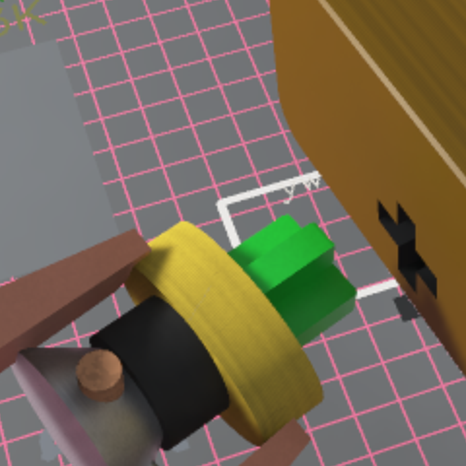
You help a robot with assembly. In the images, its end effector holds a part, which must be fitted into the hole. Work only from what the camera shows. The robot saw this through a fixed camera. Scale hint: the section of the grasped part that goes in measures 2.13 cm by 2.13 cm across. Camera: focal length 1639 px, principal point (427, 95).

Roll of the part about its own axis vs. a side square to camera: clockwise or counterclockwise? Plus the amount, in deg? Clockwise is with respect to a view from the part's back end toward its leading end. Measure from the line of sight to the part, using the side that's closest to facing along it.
Counterclockwise, 21 deg
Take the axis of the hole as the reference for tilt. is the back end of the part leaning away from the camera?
no
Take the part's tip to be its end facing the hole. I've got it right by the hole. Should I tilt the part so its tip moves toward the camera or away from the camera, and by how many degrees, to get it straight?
Tip toward the camera, 5°
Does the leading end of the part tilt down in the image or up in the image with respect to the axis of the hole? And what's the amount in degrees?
Up, 9 deg
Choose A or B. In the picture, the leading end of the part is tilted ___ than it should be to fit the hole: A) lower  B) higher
B
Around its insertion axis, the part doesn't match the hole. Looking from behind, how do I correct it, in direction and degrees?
Counter-clockwise by 10°
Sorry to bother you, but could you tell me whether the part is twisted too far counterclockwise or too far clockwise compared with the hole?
Clockwise
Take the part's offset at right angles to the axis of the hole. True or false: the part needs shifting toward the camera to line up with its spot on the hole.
True
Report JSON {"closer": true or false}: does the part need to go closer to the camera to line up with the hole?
{"closer": true}
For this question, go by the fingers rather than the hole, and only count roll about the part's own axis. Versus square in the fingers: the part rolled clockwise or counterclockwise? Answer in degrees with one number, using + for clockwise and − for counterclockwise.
-16
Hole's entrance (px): (406, 248)
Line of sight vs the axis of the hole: 73 deg
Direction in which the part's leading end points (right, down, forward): [0.75, -0.50, 0.43]
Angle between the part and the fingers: 22 deg
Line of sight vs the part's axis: 71 deg
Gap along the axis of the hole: 0.015 m
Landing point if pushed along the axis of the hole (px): (390, 227)
